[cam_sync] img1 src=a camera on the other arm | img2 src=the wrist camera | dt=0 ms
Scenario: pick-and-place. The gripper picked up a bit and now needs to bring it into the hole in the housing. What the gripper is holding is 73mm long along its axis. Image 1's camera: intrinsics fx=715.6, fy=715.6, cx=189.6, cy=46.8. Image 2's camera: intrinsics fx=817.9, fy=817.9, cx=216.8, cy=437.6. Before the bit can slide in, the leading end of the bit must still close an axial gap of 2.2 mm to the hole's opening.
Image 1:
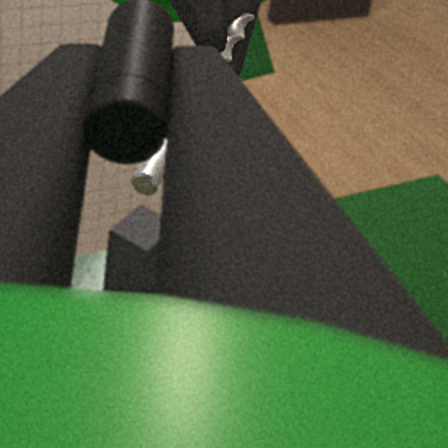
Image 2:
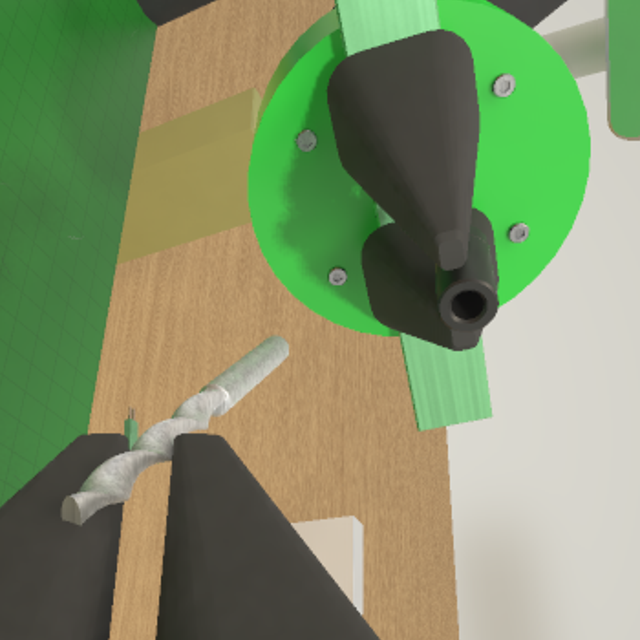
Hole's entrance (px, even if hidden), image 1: (140, 28)
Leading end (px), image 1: (143, 185)
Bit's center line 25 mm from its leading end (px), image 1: (188, 112)
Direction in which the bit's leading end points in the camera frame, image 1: [-0.31, 0.43, -0.85]
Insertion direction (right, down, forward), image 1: [-0.02, 0.53, -0.85]
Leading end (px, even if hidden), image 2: (276, 348)
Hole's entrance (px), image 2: (467, 306)
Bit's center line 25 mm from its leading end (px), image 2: (230, 386)
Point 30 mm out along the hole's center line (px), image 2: (478, 404)
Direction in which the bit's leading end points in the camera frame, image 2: [0.34, -0.32, 0.88]
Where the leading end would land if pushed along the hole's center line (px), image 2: (278, 342)
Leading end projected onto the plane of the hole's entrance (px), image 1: (142, 194)

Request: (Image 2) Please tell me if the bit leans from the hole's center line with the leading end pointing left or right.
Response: Right

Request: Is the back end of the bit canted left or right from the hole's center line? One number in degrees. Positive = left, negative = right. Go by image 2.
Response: 9

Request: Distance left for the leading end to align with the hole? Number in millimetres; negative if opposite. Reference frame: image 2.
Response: -31.4

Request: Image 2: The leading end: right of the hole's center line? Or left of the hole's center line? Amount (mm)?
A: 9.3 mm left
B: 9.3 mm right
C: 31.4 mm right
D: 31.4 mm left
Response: D

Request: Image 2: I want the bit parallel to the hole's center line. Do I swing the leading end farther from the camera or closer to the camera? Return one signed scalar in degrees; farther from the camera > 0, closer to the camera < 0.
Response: -15

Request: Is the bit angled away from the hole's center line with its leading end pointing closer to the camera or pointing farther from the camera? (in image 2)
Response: Farther

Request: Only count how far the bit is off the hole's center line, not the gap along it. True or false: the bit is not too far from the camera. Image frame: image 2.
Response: False

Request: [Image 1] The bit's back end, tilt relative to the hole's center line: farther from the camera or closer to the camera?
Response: Farther

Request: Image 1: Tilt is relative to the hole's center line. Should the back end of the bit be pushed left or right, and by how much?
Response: Left, 17°
